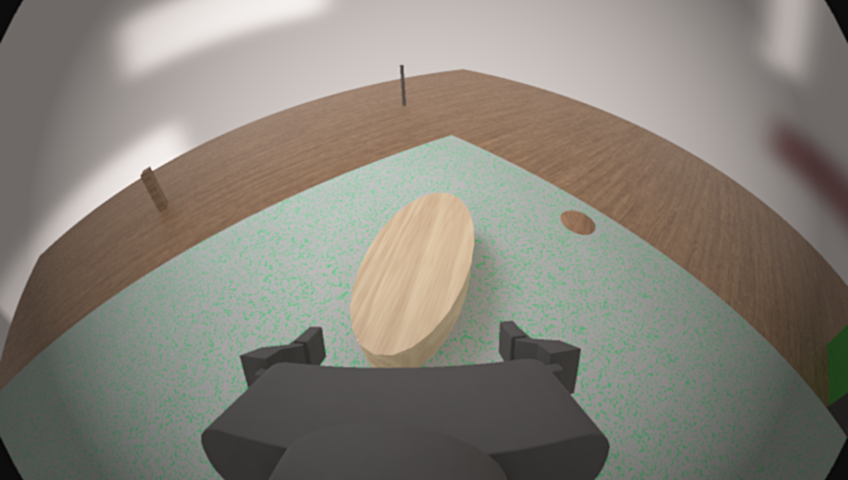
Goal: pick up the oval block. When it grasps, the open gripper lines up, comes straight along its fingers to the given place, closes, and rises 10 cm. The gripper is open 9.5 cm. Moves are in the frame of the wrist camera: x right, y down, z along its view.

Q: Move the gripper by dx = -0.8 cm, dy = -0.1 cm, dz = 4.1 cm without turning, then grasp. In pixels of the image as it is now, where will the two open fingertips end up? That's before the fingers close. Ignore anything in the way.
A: (333, 320) and (472, 317)

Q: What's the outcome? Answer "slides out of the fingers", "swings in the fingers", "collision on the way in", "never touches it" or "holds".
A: slides out of the fingers
